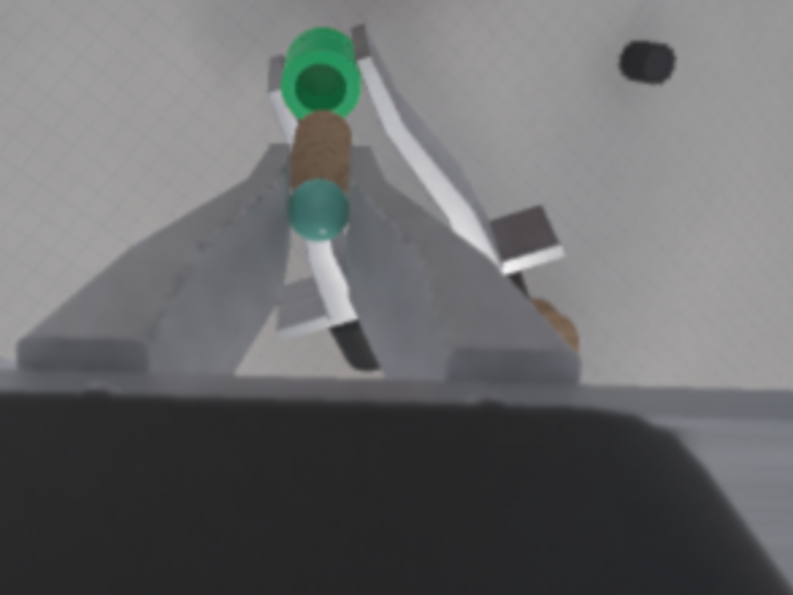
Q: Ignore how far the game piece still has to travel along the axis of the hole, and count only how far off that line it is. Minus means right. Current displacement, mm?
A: -2 mm
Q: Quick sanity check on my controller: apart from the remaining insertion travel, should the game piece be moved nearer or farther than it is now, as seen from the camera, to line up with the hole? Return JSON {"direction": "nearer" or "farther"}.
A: {"direction": "nearer"}
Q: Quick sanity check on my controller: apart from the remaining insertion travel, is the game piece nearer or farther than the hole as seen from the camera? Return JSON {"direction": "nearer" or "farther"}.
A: {"direction": "farther"}
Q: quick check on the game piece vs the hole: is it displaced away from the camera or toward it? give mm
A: away from the camera, 3 mm
